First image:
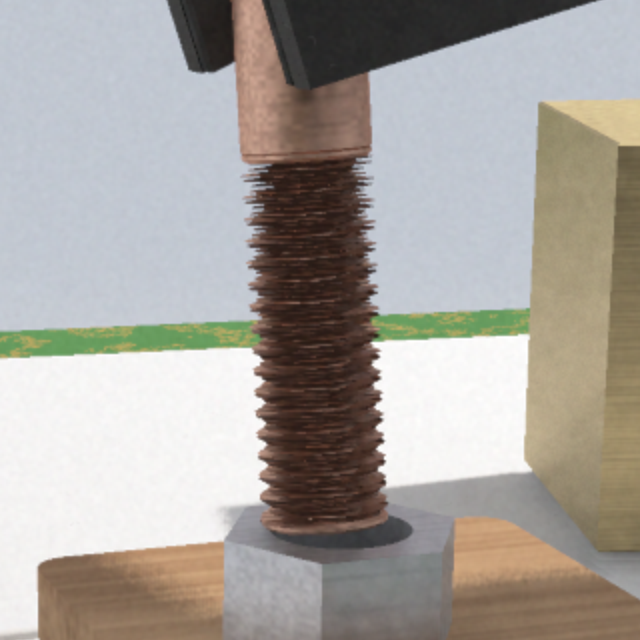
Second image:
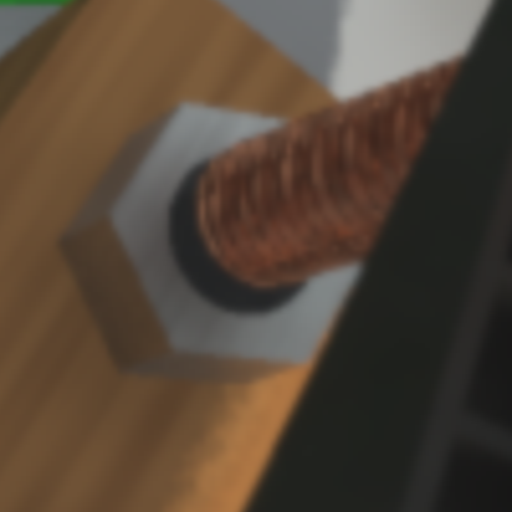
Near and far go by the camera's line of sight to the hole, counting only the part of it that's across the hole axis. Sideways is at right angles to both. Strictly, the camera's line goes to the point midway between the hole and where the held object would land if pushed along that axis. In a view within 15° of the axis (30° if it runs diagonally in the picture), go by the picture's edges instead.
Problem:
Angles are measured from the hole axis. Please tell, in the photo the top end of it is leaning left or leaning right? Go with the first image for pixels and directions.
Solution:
left
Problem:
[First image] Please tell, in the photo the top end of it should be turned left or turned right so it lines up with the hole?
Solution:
right
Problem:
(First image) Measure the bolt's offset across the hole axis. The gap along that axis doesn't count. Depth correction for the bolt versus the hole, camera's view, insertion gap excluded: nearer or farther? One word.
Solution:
farther
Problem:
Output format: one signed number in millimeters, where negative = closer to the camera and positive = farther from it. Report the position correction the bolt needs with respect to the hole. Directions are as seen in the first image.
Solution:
1
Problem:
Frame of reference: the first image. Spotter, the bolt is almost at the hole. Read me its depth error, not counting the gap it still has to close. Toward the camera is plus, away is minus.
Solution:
+1 mm
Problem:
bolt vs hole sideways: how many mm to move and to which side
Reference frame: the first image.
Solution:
2 mm, right
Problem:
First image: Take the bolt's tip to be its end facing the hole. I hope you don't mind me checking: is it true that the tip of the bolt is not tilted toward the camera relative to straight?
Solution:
No
